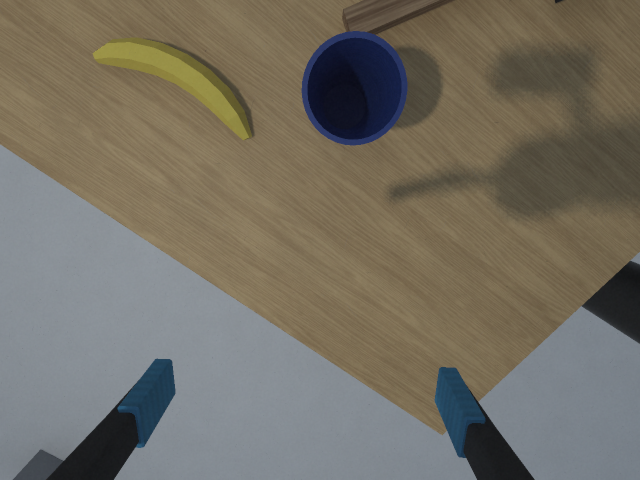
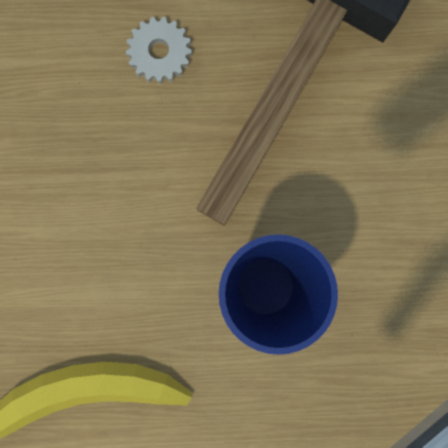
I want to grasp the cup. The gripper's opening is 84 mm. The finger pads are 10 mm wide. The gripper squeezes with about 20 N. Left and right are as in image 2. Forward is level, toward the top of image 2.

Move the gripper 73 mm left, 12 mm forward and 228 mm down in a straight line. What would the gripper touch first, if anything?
Nothing
